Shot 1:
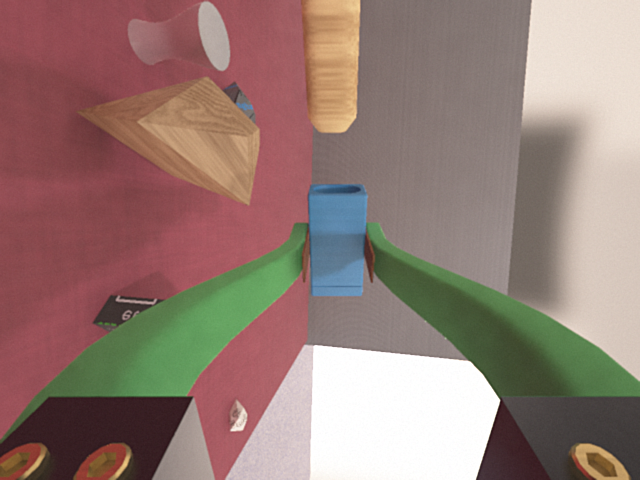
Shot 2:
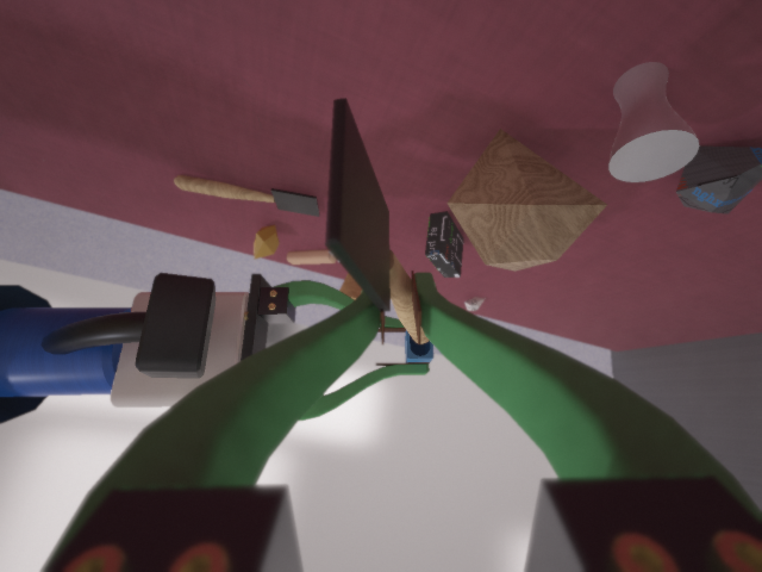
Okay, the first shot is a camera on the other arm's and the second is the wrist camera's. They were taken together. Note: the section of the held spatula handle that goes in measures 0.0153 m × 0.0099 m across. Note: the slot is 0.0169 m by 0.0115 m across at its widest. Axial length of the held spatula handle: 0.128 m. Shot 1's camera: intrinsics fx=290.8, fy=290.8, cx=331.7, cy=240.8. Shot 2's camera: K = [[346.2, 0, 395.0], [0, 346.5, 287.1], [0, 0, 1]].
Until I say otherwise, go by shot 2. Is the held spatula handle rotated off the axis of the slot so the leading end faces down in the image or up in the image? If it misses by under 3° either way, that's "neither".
neither
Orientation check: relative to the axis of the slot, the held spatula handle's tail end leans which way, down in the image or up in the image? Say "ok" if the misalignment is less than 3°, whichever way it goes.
ok
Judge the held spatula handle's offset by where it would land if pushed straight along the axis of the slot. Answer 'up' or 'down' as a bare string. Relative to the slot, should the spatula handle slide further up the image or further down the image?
down
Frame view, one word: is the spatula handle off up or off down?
up
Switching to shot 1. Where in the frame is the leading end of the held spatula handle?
(332, 130)
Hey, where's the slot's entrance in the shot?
(337, 189)
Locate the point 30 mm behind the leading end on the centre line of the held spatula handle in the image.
(330, 12)
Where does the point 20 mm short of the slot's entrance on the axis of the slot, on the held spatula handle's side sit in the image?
(337, 128)
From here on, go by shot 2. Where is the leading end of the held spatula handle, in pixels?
(422, 330)
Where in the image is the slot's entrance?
(420, 340)
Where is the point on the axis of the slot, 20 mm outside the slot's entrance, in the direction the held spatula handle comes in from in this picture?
(422, 333)
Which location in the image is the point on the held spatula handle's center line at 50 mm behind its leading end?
(407, 300)
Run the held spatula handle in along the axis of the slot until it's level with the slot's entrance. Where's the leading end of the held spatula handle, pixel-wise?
(419, 337)
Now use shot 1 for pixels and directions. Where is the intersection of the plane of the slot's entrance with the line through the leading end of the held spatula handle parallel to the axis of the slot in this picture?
(332, 189)
